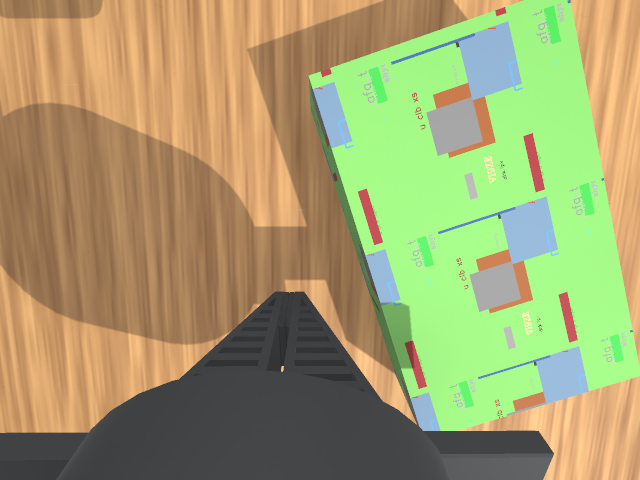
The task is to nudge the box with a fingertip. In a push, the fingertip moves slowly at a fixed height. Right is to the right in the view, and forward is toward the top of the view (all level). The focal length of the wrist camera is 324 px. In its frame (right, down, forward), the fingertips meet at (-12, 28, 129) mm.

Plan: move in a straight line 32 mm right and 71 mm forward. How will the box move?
It slides, and turns clockwise by about 25° (seen from above).

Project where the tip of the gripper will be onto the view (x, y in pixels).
(374, 124)

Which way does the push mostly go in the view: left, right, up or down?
up

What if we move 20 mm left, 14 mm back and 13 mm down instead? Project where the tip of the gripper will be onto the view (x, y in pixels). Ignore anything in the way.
(247, 331)
